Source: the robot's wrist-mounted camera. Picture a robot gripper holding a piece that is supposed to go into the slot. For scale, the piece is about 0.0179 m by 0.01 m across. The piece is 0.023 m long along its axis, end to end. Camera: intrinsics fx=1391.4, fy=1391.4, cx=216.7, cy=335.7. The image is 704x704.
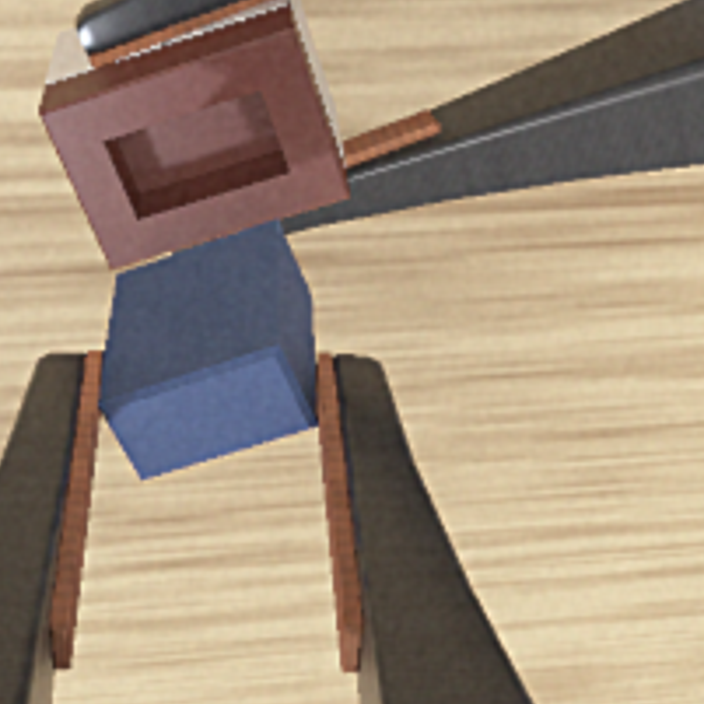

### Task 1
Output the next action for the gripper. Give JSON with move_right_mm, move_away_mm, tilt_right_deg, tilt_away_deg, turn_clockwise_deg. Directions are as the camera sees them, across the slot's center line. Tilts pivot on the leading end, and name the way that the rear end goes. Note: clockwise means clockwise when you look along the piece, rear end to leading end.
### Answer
{"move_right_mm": -2.1, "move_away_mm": -5.5, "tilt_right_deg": 1, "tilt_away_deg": -1, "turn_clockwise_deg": 3}
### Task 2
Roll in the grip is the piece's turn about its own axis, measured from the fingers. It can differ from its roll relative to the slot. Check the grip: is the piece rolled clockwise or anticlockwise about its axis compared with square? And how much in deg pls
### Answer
Anticlockwise, 24 deg
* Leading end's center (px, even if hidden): (214, 281)
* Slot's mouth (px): (197, 157)
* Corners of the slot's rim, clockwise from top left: (102, 141), (260, 90), (290, 172), (137, 220)
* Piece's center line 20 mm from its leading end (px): (208, 398)
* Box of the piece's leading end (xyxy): [125, 222, 303, 336]
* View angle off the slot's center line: 27 deg
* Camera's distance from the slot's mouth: 15.8 cm
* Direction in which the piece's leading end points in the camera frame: [0.03, -0.57, 0.82]
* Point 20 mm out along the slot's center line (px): (194, 247)
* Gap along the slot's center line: 17.5 mm
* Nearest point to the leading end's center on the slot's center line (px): (195, 235)
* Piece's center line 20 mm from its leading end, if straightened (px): (214, 395)
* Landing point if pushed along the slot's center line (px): (215, 200)
